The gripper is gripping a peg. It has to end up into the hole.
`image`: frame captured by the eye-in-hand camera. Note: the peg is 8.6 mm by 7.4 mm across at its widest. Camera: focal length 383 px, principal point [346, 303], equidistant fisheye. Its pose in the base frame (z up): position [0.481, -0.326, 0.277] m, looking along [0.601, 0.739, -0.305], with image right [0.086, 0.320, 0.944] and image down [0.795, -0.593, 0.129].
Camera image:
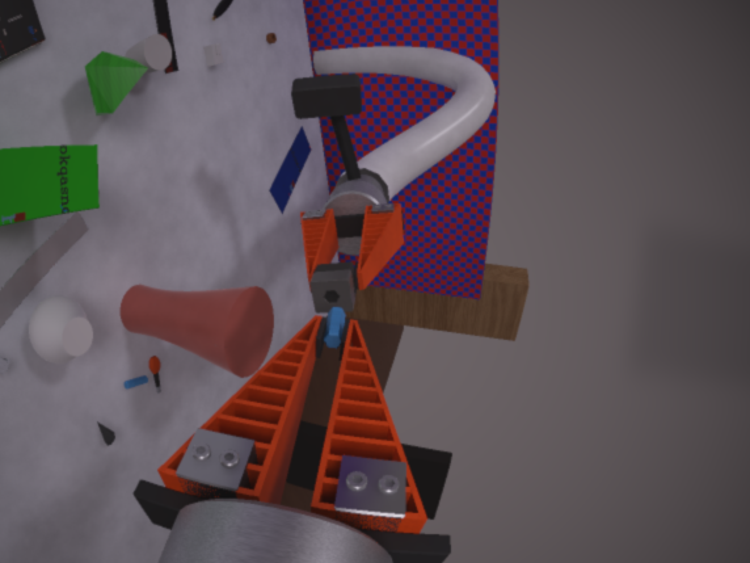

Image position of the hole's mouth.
[331, 297]

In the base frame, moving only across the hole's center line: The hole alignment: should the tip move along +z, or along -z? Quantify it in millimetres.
-z, 6 mm

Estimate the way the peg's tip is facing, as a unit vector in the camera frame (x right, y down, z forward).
[0.04, -0.44, 0.90]

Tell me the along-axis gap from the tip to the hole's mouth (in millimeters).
25 mm

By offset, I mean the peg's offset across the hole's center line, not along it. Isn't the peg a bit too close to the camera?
Yes

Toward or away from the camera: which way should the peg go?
Away from the camera

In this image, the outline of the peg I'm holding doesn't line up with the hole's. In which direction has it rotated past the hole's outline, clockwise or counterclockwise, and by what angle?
Clockwise, 12°.

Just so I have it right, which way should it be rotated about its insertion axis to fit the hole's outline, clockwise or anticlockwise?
Anticlockwise

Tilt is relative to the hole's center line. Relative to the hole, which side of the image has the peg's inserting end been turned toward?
Left

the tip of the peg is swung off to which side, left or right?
left

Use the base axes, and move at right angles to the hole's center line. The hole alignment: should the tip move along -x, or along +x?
+x

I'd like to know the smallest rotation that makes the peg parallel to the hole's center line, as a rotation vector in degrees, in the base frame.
[5, 1, 5]

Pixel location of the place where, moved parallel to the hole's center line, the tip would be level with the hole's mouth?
[342, 288]

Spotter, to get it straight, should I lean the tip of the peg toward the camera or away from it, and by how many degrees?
Toward the camera, 6°

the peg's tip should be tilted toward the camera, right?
yes

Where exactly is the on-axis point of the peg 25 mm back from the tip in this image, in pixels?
[333, 339]

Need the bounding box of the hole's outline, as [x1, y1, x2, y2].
[324, 290, 339, 303]

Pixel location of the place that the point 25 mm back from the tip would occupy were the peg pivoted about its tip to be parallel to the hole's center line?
[329, 343]

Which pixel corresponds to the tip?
[336, 313]

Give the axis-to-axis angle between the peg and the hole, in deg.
7 deg
